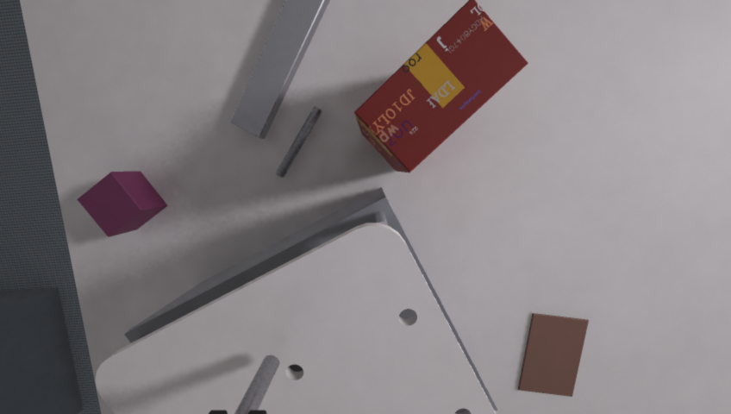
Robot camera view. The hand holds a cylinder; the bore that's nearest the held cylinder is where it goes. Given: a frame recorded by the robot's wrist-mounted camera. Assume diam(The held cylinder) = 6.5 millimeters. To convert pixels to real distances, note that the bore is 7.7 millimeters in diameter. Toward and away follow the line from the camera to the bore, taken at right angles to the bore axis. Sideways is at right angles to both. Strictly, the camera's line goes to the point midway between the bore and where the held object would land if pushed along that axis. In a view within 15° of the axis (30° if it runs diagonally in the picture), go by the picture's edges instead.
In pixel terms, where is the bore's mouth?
(294, 372)
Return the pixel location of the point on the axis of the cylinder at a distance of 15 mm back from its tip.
(255, 393)
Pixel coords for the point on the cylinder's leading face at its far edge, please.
(271, 363)
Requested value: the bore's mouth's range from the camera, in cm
15.1 cm
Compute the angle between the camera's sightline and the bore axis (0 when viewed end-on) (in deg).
41
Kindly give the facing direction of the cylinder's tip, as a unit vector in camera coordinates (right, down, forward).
[0.11, -0.32, 0.94]
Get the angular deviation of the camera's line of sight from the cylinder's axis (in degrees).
51
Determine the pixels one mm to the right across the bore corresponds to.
2.3
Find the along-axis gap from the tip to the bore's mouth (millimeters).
6.5
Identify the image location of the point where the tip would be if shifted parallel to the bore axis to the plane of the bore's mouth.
(277, 349)
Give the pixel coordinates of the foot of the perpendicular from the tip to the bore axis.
(291, 384)
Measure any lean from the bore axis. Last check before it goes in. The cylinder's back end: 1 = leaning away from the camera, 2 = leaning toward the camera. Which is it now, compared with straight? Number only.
1
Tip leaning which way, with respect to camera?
Toward the camera.
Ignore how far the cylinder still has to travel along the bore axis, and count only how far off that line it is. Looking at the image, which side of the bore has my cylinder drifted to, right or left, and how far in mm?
Left, 10.4 mm
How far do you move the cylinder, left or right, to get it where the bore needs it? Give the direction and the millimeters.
10.4 mm right
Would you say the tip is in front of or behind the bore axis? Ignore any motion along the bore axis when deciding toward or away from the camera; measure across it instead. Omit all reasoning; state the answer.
in front
